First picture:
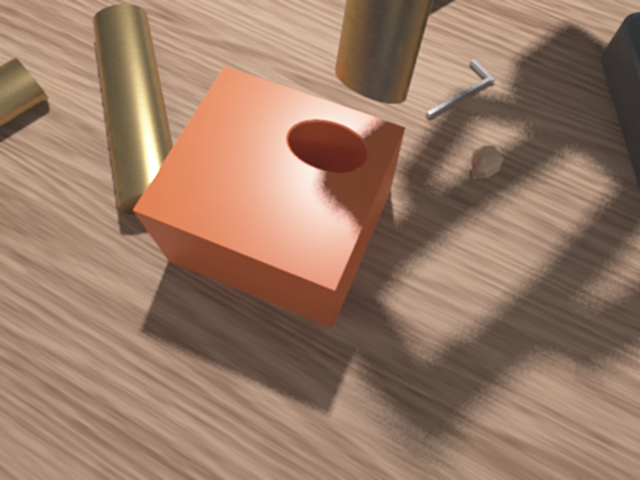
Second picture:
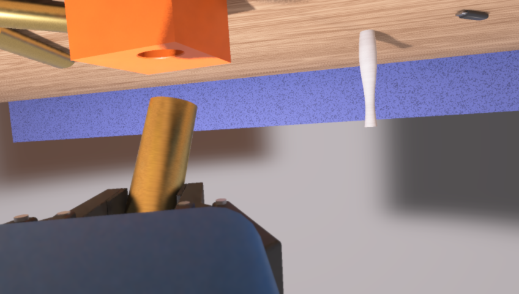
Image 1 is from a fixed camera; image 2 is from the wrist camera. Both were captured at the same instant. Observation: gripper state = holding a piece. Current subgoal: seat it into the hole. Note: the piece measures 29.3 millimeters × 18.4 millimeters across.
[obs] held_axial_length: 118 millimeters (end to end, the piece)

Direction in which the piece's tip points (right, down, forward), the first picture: [-0.13, 0.72, 0.68]
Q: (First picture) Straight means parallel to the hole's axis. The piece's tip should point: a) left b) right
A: b
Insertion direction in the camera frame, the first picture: [0.00, 0.41, 0.91]
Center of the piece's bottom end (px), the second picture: x=174, y=103
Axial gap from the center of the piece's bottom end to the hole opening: 33.4 mm
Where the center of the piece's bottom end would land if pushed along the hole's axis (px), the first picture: x=363, y=141
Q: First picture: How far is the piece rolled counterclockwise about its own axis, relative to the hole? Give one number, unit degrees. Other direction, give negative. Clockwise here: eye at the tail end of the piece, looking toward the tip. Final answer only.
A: -27.1
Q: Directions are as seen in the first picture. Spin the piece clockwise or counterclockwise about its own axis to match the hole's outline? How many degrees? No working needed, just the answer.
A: 27.1° counterclockwise
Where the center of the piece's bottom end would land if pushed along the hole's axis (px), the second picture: x=169, y=49
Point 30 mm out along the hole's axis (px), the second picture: x=164, y=100
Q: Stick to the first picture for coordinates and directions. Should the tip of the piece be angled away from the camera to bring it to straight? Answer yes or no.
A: yes
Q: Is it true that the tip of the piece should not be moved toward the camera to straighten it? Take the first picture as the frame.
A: Yes
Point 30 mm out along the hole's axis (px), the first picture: x=328, y=94
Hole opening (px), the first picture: x=327, y=145
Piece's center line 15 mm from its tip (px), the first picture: x=379, y=39
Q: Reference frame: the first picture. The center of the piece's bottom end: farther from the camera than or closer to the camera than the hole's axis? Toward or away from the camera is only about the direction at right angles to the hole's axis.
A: Farther
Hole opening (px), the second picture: x=160, y=54
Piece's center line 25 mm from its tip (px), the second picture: x=166, y=141
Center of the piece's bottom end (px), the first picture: x=370, y=83
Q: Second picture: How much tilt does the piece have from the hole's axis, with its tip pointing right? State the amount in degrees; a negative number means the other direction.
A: 14.5
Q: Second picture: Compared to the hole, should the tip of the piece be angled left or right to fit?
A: Left.
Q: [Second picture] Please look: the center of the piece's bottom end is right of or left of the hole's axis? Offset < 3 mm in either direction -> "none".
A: Right
